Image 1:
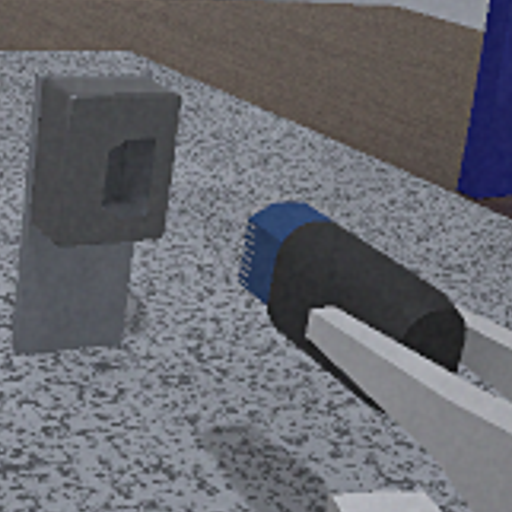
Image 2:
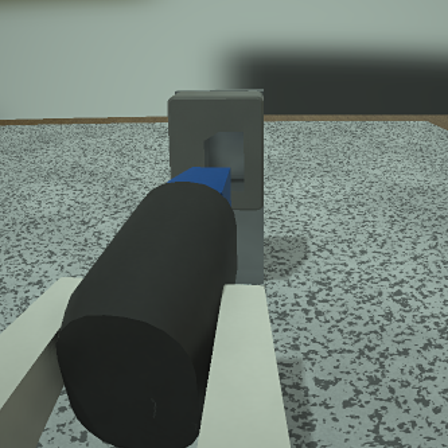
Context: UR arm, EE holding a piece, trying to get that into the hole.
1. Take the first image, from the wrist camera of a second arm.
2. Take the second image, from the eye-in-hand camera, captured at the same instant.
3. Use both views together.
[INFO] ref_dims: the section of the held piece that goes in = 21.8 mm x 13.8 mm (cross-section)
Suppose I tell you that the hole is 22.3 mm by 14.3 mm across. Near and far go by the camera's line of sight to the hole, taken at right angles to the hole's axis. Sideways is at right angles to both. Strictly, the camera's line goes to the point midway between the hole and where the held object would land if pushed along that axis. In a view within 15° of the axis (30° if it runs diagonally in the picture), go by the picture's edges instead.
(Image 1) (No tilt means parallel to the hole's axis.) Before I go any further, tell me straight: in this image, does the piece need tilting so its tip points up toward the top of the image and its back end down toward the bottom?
No
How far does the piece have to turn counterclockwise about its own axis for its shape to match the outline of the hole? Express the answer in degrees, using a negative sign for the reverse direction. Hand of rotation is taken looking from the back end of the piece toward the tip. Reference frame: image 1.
0.0
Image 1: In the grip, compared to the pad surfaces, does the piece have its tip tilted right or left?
Right
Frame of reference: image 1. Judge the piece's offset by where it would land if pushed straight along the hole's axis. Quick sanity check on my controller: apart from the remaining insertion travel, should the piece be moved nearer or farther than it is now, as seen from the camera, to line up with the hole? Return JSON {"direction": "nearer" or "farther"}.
{"direction": "farther"}
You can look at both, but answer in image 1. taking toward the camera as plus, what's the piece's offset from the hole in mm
+3 mm
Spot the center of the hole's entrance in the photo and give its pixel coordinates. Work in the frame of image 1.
(128, 178)
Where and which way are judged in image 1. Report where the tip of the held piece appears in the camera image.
(268, 248)
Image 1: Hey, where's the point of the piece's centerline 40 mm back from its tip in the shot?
(373, 325)
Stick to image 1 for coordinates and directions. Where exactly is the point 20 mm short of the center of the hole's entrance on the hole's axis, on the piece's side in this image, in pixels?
(164, 202)
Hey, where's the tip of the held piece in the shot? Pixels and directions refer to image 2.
(200, 213)
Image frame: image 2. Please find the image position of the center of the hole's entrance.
(224, 161)
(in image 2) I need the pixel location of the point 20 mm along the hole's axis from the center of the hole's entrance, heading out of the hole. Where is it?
(219, 177)
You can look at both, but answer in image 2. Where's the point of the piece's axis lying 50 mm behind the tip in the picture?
(143, 355)
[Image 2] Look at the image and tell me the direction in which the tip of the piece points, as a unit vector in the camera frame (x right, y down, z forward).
[0.04, -0.23, 0.97]
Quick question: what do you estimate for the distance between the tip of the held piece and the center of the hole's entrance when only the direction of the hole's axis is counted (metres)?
0.067 m
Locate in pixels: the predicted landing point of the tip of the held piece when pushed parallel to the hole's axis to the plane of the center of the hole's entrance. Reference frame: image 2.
(223, 146)
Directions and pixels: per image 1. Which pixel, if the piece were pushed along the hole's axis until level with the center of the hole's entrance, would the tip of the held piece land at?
(130, 159)
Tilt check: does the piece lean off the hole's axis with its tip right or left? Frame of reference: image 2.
Right
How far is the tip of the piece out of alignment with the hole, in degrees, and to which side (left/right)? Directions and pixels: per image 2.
2.1 degrees, right
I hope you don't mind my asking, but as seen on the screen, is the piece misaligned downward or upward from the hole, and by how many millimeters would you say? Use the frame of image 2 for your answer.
Upward, 6 mm
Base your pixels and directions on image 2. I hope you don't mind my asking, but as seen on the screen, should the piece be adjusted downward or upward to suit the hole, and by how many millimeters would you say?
Downward, 6 mm
